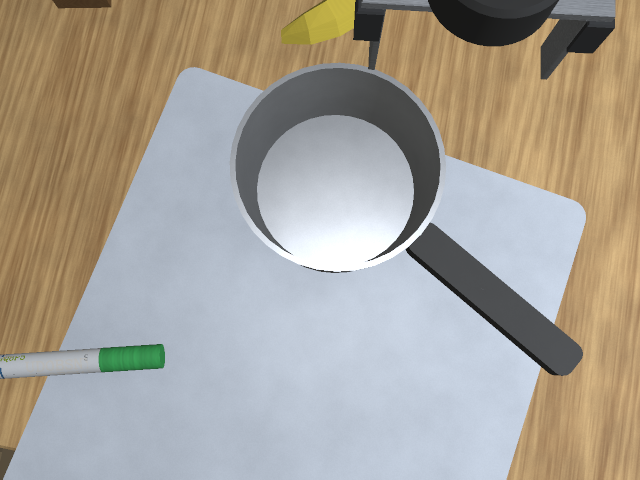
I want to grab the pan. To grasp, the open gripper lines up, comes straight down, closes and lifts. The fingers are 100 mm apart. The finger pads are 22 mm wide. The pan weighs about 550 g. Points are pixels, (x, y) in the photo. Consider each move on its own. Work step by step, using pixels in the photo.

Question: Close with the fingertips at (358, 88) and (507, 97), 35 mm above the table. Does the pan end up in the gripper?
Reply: Way in: a finger hits the pan at (361, 66).
Answer: No.

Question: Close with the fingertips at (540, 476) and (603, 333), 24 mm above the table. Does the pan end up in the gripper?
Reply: Way in: clear.
Between the pads: nothing. They close 8 mm to the side of it.
Answer: No.

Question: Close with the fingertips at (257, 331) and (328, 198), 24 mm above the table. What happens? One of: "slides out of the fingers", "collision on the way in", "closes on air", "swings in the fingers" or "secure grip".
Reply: Way in: clear.
The fingers overlap it by 42 mm from their tips.
Width at the pads: 10 mm
Once gripped, the pads press on it about 5° from head-on.
Weight: about 550 g
Center of mass: (344, 188), 61 mm horizontally from the middle of where it's gripped
The pads can hold that.
Answer: secure grip
